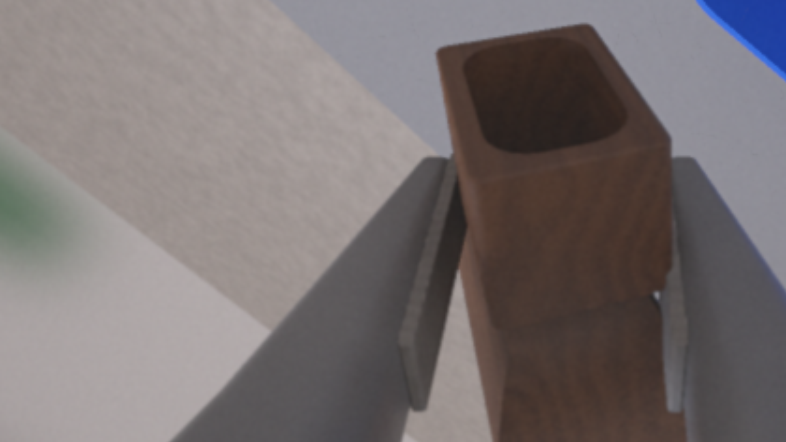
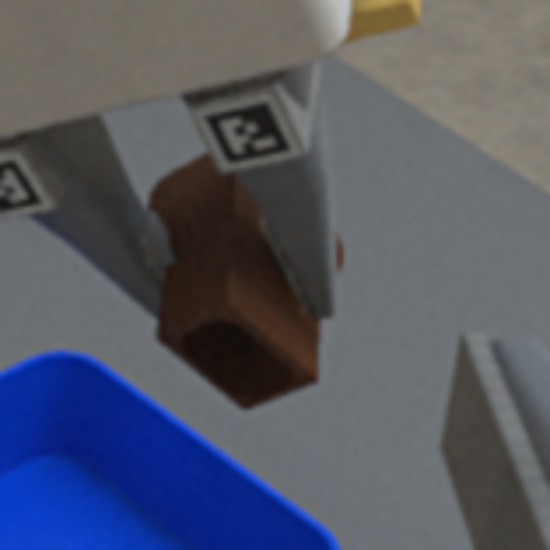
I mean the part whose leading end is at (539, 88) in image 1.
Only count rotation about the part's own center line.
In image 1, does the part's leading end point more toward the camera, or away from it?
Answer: toward

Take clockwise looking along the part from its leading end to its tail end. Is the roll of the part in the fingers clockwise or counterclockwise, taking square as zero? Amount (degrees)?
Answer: counterclockwise, 16°
